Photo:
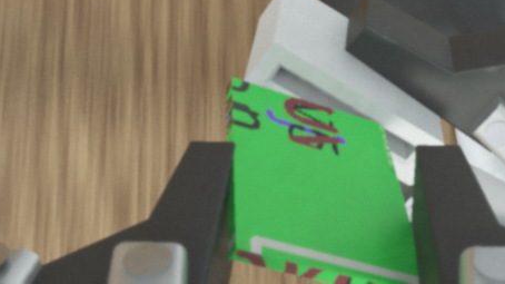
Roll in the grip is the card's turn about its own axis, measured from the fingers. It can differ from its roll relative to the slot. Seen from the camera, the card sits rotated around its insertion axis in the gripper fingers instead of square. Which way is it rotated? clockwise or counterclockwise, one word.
clockwise
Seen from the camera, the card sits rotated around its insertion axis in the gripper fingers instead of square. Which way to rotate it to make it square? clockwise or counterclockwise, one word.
counterclockwise
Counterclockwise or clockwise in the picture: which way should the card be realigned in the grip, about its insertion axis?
counterclockwise
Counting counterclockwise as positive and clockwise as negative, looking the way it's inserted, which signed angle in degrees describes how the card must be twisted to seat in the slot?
-8.4°
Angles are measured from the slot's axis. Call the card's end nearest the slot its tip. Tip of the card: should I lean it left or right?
Right.
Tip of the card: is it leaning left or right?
Left.
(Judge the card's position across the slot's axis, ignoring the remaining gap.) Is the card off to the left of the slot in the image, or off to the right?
It's off to the left.
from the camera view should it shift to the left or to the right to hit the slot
to the right
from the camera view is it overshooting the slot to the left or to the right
to the left
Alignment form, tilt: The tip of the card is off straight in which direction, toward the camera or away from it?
The tip is off straight by 5.7° toward the camera.
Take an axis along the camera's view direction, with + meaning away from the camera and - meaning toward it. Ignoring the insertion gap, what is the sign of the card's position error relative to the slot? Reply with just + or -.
-
